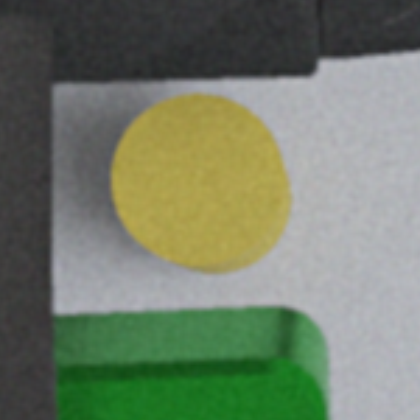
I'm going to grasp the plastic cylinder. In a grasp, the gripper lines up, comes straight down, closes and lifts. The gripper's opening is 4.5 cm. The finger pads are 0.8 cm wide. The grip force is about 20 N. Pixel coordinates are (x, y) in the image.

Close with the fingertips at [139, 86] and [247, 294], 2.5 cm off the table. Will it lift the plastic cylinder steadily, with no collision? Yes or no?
Yes
